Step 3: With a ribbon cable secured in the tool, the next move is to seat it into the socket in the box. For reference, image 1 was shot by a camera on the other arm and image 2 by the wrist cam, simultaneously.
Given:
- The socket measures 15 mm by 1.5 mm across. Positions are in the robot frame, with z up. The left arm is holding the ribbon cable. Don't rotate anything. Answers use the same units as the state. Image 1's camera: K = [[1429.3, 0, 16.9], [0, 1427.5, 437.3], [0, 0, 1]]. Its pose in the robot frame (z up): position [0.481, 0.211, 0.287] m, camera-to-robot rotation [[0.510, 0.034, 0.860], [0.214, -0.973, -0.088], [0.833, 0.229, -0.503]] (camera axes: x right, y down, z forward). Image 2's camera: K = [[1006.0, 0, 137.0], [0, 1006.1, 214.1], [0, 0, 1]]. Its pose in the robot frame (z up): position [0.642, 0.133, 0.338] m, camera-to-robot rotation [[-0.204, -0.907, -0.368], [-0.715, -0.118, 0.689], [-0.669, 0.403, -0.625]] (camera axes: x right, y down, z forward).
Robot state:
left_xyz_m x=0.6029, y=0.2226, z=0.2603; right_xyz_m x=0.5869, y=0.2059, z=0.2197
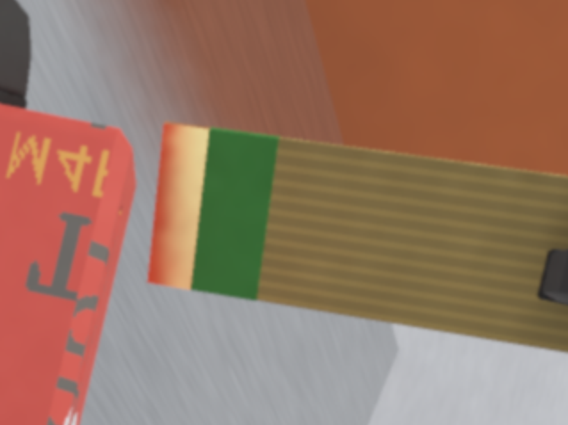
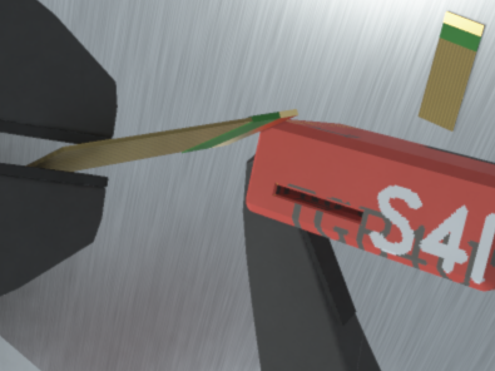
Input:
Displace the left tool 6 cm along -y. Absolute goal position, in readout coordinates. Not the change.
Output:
x=0.6029, y=0.1626, z=0.2603
